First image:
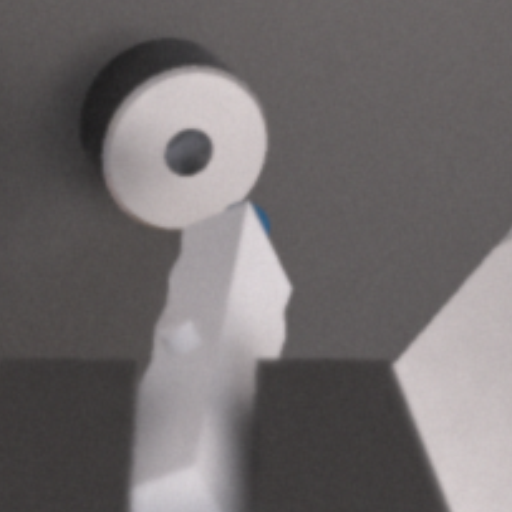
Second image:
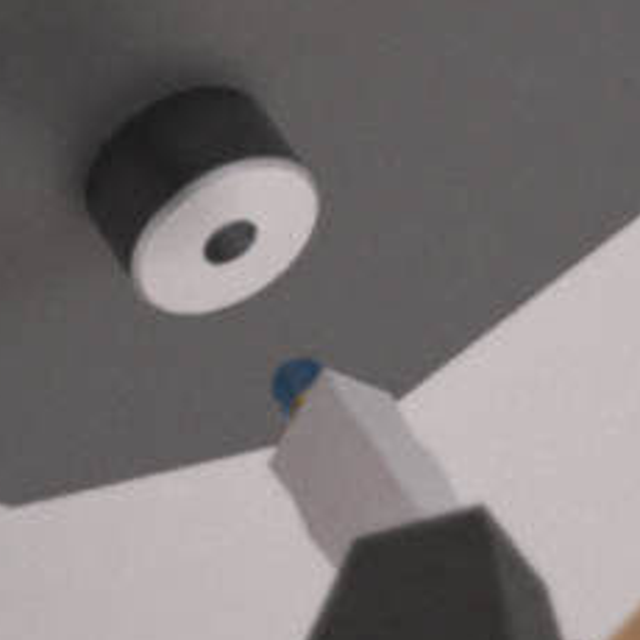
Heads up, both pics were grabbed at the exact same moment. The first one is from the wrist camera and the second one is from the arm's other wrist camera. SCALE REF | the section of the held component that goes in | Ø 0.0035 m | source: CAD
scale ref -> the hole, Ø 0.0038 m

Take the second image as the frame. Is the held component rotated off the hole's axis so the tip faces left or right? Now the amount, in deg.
0 degrees
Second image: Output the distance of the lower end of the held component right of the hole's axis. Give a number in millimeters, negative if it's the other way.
-1
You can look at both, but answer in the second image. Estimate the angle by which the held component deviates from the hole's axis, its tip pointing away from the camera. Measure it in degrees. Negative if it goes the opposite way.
24
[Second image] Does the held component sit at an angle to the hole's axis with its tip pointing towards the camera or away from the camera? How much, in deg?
24 degrees away
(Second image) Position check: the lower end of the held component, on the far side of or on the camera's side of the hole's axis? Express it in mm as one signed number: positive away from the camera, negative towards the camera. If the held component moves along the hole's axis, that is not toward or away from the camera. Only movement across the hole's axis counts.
1
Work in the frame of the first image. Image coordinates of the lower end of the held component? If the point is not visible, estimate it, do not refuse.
[244, 224]
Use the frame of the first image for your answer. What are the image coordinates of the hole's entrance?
[188, 152]
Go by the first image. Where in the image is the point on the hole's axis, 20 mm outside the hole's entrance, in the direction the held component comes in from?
[286, 266]
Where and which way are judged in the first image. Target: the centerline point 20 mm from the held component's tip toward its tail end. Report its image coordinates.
[218, 354]
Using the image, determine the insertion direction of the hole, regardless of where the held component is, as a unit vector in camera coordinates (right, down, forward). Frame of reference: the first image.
[-0.33, -0.50, 0.80]
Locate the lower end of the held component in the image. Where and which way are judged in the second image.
[297, 381]
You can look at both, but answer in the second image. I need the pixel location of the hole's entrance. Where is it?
[230, 242]
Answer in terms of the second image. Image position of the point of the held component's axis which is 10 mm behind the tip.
[353, 468]
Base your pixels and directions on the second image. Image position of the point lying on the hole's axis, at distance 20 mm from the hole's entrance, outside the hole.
[393, 485]
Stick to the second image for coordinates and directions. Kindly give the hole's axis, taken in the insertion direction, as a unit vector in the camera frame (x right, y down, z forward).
[-0.53, -0.78, 0.33]
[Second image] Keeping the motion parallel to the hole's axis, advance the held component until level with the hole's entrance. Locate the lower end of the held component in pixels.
[216, 260]
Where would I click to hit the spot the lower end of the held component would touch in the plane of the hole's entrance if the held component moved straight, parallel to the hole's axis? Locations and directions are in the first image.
[197, 168]
